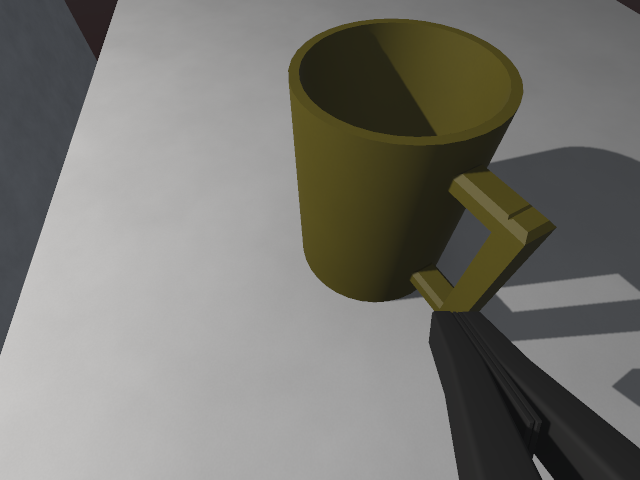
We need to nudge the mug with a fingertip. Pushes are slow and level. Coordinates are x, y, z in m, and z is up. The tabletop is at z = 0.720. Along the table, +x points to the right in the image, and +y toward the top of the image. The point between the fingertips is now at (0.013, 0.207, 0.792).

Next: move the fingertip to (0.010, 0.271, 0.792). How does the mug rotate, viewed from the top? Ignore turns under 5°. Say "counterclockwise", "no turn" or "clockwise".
no turn

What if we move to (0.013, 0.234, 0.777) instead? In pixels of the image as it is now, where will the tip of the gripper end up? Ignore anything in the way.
(422, 268)

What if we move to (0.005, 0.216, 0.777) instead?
(405, 318)

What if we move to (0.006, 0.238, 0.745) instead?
(385, 298)

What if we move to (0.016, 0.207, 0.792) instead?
(464, 328)

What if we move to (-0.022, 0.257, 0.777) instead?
(316, 215)

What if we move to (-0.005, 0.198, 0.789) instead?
(385, 369)

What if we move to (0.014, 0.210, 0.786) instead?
(447, 326)
